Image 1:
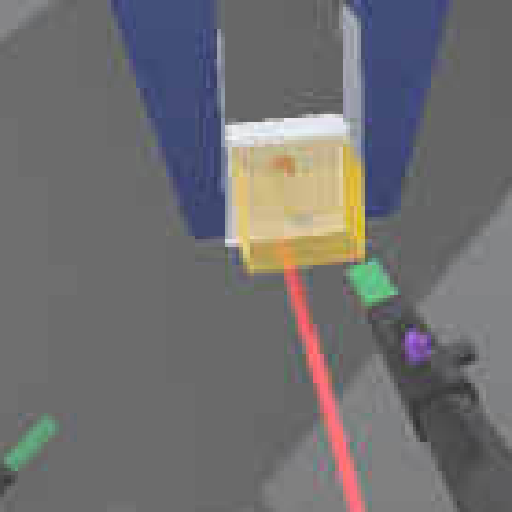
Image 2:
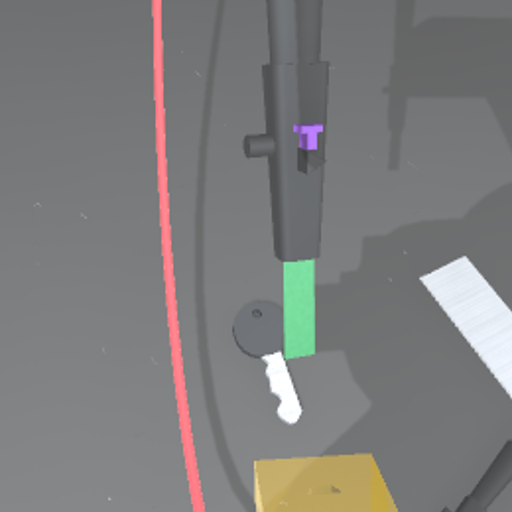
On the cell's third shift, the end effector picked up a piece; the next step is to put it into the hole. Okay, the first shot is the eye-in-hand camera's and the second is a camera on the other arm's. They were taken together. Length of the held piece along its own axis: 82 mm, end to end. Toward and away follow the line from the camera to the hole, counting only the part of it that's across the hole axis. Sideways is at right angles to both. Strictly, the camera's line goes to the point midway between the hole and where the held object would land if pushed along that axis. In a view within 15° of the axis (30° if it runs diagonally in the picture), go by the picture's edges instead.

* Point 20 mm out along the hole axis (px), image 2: [323, 364]
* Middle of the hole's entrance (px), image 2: [323, 489]

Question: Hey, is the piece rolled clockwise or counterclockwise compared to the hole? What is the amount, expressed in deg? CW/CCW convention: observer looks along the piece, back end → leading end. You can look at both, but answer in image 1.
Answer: Counterclockwise, 12.8 degrees

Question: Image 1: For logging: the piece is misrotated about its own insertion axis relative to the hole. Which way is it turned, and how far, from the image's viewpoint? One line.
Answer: counterclockwise 12.8 degrees
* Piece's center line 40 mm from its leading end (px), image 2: [295, 56]
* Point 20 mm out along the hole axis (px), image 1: [333, 270]
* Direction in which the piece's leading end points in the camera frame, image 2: [0.04, 0.97, 0.23]
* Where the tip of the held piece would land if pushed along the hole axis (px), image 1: [329, 213]
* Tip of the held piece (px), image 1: [362, 268]
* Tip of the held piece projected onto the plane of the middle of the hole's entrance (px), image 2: [299, 494]
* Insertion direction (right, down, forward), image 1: [-0.24, -0.15, 0.96]
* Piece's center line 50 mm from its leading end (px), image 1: [478, 467]
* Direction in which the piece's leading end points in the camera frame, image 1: [-0.24, -0.15, 0.96]
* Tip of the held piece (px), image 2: [297, 354]
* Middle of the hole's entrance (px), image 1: [306, 219]

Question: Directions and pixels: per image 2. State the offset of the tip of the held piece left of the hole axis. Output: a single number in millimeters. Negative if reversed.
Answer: 3
